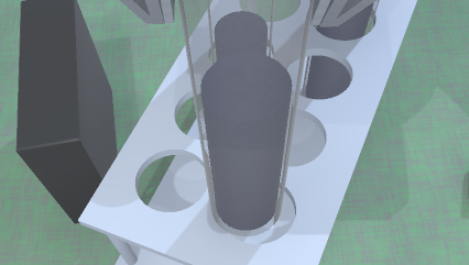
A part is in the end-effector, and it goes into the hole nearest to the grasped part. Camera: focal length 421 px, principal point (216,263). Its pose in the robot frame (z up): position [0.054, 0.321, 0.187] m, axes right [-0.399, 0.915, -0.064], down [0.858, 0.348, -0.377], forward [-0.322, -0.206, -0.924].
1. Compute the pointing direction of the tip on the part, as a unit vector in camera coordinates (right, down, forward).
[0.06, 0.38, 0.92]

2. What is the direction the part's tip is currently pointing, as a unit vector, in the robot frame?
[0.00, 0.00, -1.00]

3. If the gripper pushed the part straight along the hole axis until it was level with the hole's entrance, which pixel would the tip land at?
(246,206)

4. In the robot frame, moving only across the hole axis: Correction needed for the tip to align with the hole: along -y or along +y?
+y

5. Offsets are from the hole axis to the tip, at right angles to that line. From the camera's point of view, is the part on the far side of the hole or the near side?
The far side

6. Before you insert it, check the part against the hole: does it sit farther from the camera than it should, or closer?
Farther

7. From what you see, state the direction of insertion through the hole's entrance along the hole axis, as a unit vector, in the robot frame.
[0.00, 0.00, -1.00]

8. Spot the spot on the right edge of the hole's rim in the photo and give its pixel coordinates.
(296,209)

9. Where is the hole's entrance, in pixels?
(257,209)

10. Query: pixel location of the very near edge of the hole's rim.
(256,244)

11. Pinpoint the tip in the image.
(246,206)

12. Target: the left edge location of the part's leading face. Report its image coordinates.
(214,205)
